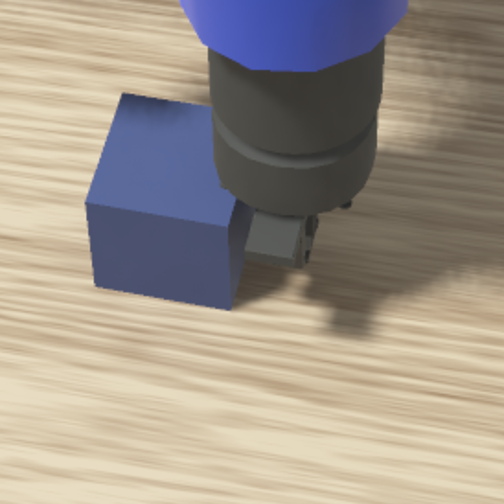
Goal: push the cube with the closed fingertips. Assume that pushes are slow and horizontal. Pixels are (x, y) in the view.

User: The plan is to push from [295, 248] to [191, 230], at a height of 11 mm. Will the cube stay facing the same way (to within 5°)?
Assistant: Yes.
